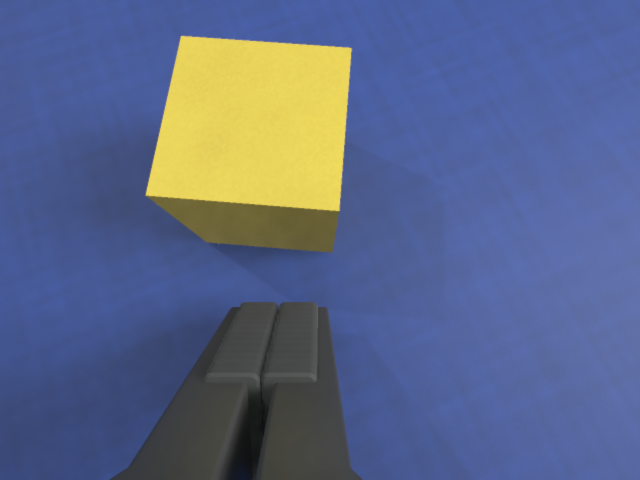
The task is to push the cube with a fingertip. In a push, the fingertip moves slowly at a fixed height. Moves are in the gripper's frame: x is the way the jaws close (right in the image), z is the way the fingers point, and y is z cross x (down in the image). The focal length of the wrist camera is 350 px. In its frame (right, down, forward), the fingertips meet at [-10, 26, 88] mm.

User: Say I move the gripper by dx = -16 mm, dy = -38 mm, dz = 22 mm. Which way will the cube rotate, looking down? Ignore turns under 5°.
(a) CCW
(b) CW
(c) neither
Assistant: b

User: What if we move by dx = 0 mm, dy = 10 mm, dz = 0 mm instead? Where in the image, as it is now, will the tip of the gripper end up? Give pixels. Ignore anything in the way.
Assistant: [281, 379]
